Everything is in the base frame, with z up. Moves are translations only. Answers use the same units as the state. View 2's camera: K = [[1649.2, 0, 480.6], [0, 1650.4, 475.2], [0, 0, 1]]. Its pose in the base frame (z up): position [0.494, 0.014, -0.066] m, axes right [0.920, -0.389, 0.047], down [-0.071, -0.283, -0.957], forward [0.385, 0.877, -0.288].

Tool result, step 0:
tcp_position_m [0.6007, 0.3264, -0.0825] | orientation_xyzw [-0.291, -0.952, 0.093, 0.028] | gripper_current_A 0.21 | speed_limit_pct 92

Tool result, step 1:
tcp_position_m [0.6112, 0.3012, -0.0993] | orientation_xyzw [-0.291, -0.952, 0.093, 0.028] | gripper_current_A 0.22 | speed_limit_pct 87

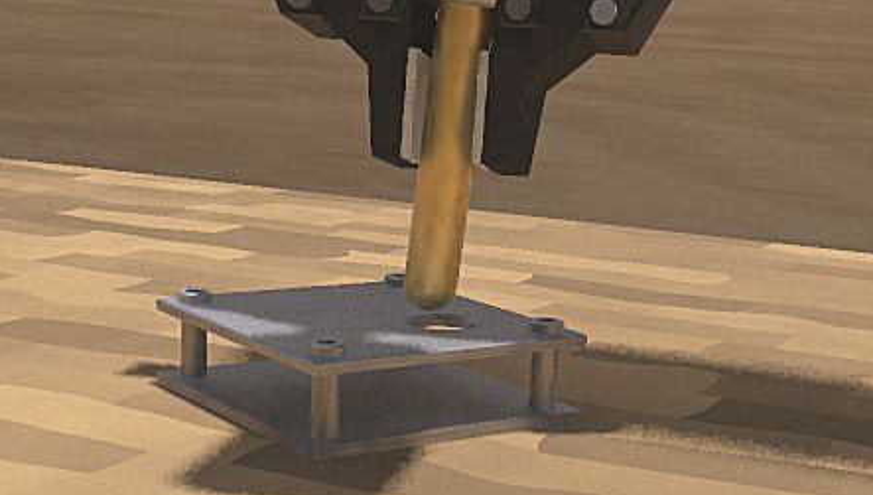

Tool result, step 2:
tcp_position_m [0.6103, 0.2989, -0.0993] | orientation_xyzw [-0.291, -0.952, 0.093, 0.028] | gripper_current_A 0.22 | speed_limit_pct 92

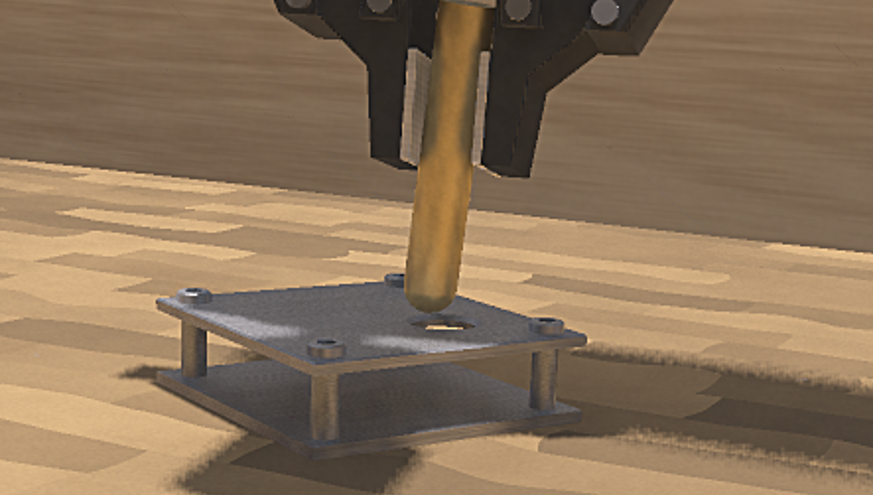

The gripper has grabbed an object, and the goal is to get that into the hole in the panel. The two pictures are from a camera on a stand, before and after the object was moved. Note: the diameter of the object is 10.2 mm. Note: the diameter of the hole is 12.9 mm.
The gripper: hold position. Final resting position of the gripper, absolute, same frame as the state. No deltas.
[0.6103, 0.2989, -0.0993]
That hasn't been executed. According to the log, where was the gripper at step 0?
[0.6007, 0.3264, -0.0825]
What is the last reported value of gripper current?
0.22 A
